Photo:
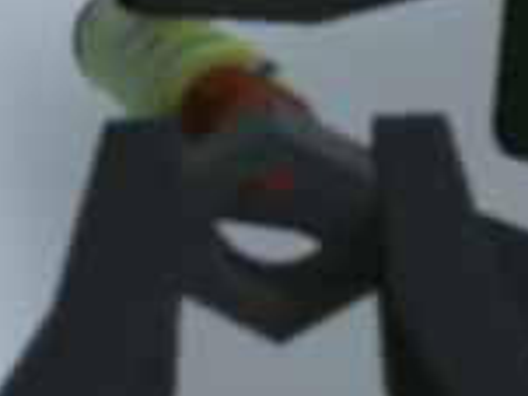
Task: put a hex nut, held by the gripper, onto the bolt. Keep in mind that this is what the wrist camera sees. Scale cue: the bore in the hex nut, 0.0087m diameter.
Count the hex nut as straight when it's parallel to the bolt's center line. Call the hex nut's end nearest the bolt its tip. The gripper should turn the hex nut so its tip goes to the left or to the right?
So the tip goes to the left.
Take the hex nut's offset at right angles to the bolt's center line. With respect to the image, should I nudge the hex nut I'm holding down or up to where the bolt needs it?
up
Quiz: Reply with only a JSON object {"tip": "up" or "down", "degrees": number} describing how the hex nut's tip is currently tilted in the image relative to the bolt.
{"tip": "up", "degrees": 8}
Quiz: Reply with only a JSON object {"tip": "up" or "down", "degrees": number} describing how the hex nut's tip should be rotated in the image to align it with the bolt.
{"tip": "down", "degrees": 8}
